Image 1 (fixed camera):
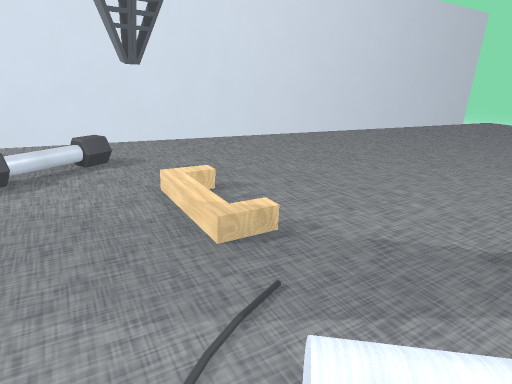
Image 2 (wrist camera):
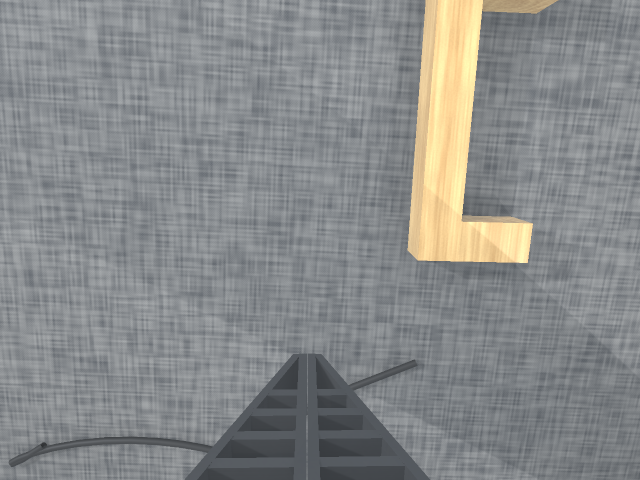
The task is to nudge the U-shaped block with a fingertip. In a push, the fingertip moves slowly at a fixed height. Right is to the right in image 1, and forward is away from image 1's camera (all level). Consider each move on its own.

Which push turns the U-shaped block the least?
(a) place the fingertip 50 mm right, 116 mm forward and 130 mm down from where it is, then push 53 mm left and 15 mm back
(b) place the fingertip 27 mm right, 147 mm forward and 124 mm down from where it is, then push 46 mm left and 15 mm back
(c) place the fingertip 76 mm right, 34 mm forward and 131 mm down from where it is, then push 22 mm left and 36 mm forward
(c)

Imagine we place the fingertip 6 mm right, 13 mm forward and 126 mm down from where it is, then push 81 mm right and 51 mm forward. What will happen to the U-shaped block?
It slides, and turns counterclockwise by about 25° (seen from above).

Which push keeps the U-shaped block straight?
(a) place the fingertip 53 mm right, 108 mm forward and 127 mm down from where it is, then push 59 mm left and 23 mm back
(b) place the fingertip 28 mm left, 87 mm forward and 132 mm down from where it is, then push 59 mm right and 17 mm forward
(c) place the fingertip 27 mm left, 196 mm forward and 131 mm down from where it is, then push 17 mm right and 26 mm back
(c)

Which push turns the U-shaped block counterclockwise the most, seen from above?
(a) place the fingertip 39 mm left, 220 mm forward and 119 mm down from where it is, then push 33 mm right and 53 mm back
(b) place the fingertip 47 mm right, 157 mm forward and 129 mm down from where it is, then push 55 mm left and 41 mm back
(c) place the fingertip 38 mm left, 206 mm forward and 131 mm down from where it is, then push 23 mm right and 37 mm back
(b)

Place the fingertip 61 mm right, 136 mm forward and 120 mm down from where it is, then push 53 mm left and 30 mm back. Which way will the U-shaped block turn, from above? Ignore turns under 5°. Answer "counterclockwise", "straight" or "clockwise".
straight

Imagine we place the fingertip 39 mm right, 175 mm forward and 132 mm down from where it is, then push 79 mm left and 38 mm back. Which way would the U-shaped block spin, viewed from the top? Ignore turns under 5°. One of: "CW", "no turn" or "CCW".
CCW

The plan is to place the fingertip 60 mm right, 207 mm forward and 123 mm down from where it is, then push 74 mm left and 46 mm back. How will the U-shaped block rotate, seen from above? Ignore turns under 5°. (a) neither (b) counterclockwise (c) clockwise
b
